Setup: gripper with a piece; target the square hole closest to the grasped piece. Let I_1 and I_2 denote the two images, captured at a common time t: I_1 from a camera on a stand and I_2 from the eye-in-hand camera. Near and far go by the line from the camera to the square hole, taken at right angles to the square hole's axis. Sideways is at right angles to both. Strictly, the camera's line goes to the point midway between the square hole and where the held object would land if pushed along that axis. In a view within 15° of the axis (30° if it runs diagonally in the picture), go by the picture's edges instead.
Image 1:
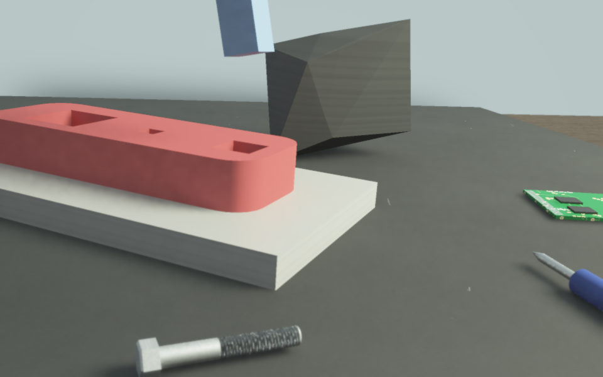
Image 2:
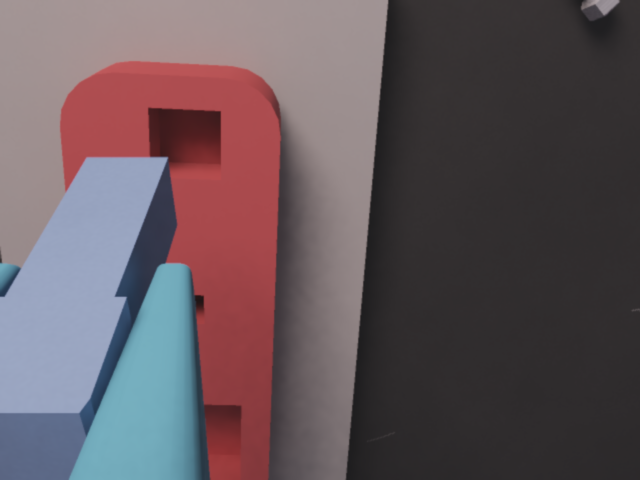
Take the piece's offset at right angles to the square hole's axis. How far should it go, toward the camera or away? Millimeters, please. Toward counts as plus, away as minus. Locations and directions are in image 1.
+4 mm

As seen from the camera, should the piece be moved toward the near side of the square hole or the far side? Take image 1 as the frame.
near

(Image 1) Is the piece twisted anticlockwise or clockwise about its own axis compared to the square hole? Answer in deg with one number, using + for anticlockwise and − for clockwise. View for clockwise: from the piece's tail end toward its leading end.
+4

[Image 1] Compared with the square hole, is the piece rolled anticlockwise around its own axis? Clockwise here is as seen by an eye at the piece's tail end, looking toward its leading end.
yes

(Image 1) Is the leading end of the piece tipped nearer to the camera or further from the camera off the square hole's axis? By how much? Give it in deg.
nearer, 8 degrees

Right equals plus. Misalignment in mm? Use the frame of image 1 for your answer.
2 mm

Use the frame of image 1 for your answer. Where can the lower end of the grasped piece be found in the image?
(249, 54)

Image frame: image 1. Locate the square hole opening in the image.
(240, 146)

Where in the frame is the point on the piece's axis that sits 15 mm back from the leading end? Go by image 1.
(243, 11)

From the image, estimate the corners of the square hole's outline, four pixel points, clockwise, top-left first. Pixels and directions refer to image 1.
(211, 147), (233, 140), (269, 146), (249, 153)

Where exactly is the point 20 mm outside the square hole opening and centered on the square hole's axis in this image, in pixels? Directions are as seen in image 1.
(243, 92)

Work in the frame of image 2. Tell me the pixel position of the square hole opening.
(185, 144)

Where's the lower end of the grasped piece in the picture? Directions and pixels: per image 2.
(133, 192)

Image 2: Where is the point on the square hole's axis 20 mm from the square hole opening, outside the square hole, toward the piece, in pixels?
(170, 170)

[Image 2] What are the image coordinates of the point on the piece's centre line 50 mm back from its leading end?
(35, 418)

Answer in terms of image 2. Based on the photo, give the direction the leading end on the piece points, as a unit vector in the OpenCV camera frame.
[0.00, -0.57, 0.82]

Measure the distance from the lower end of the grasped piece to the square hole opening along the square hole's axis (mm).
33 mm

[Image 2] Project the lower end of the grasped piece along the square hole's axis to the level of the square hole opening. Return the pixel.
(165, 145)

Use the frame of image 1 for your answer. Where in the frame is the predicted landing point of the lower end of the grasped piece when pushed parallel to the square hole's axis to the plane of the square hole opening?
(245, 144)

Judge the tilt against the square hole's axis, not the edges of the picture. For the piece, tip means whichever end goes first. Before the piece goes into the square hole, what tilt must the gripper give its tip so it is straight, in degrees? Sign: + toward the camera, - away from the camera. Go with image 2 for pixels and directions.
-12°

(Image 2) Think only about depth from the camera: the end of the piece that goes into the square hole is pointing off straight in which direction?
Toward the camera

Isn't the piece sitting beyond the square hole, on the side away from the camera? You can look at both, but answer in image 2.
Yes

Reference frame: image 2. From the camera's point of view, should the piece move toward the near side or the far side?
Toward the near side.
